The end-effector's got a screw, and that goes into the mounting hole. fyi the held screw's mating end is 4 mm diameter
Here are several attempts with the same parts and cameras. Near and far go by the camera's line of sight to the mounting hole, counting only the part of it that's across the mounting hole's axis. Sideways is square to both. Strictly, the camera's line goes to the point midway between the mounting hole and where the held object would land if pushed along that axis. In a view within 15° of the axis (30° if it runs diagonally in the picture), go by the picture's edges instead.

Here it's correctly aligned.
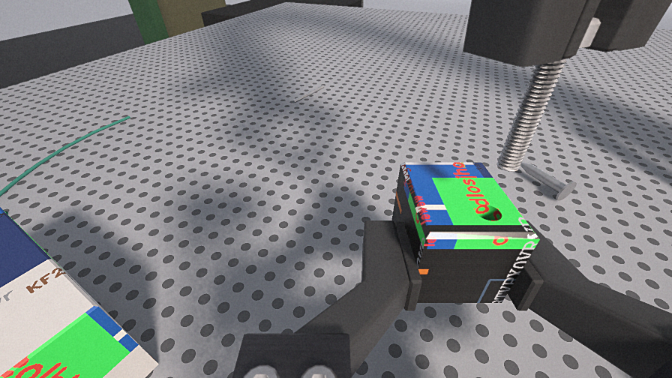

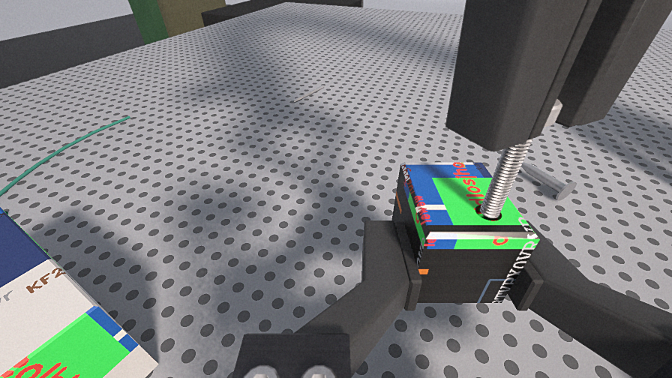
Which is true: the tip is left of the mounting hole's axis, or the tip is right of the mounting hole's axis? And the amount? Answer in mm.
right, 0.2 mm

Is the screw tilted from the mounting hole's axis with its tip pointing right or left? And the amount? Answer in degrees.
right, 0.1°

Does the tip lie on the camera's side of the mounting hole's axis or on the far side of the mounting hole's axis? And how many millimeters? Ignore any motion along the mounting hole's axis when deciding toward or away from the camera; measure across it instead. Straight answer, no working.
camera's side, 0.1 mm

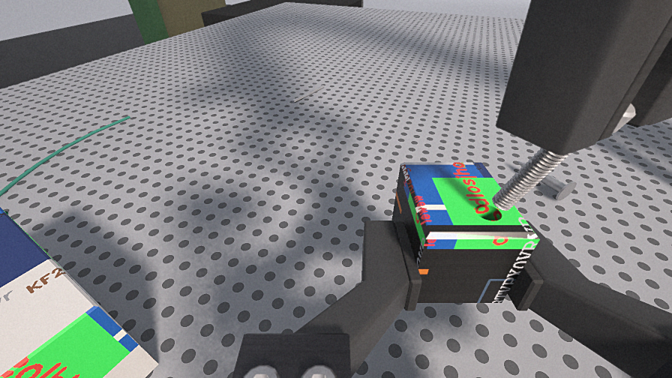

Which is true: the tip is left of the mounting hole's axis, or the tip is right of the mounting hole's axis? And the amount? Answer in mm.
right, 1.4 mm

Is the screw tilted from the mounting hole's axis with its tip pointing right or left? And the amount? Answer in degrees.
left, 16.8°

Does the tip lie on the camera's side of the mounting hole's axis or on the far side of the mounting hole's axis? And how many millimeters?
camera's side, 0.8 mm

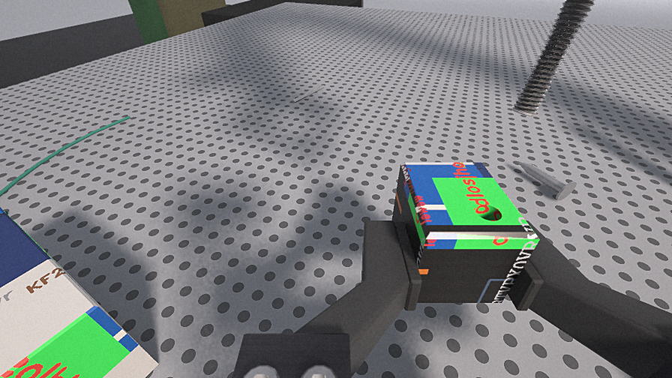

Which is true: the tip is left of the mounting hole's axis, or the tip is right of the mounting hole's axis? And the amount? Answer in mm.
left, 1.0 mm

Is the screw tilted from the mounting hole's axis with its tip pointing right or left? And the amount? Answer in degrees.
left, 4.9°

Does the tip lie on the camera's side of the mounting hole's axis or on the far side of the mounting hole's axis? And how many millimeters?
far side, 0.6 mm

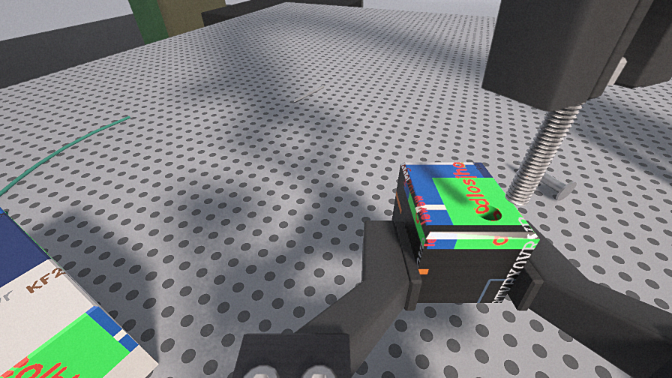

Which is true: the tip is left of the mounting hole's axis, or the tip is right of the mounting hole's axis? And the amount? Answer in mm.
right, 3.5 mm

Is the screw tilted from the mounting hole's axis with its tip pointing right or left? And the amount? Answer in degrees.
left, 2.2°

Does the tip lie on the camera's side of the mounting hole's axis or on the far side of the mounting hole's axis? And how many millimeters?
camera's side, 4.6 mm

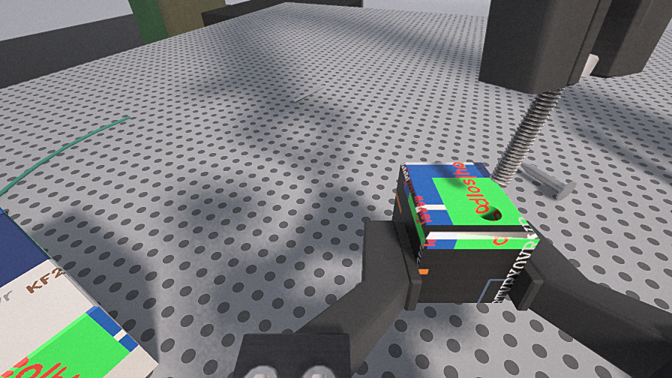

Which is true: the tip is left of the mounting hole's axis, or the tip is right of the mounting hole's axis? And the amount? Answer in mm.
left, 0.4 mm

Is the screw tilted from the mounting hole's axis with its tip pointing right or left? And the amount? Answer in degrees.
left, 6.6°

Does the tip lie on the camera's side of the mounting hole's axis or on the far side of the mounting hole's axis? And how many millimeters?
far side, 1.6 mm

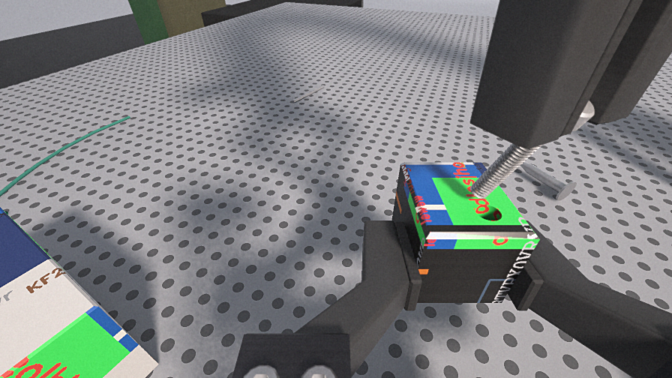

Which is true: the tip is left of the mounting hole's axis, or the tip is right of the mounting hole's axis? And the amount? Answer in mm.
left, 3.3 mm

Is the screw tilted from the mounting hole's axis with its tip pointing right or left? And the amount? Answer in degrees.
left, 18.8°

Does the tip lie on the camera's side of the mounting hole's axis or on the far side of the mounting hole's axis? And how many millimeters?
far side, 2.3 mm
